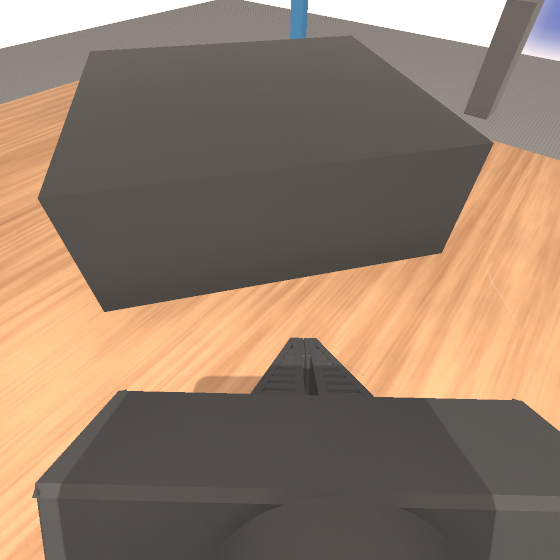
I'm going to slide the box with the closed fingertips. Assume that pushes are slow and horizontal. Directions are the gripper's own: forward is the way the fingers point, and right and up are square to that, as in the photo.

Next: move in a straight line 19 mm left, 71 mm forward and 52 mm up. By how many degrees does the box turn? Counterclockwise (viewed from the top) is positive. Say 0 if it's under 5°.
0

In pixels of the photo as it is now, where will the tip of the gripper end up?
(268, 230)

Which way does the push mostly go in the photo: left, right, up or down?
up

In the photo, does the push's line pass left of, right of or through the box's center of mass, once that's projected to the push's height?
Through it
